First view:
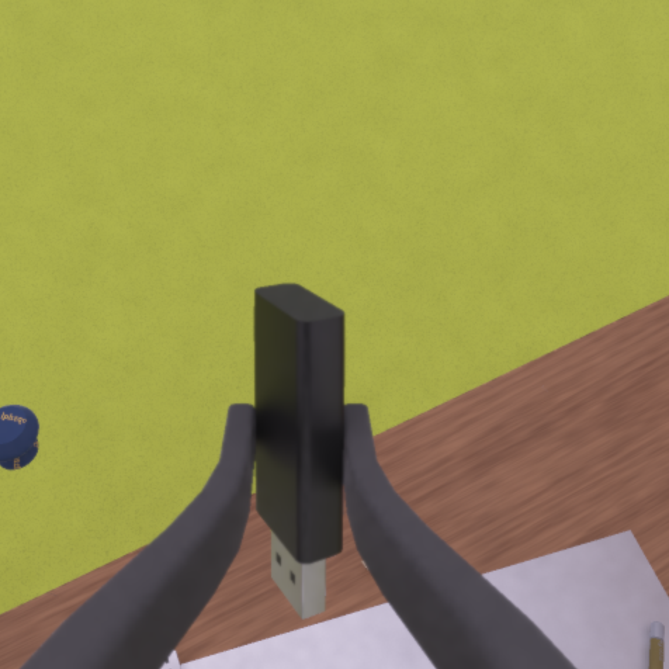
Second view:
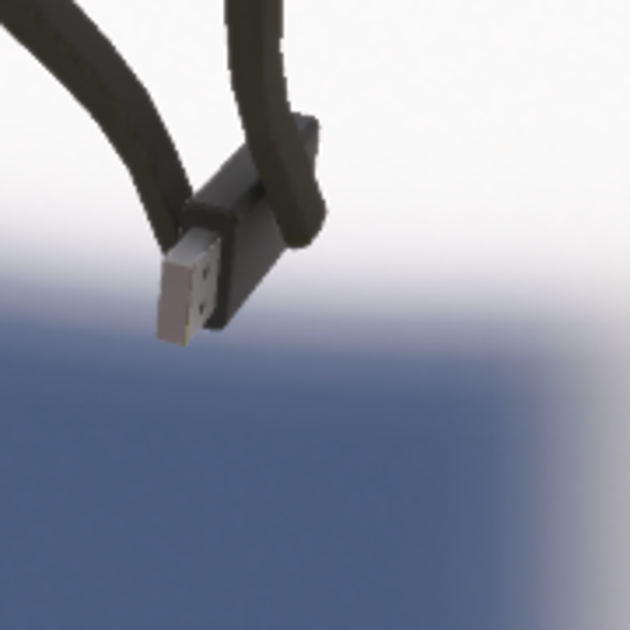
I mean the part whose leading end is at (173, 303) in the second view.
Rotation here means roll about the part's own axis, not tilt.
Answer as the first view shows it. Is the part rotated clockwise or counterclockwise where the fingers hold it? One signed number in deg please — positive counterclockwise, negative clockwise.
27
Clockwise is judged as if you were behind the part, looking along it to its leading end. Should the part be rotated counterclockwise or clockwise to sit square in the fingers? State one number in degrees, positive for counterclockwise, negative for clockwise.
-27
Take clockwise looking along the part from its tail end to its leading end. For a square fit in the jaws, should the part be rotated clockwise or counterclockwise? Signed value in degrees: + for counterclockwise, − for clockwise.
-27
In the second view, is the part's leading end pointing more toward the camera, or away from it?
Toward
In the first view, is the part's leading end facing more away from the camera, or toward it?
Away
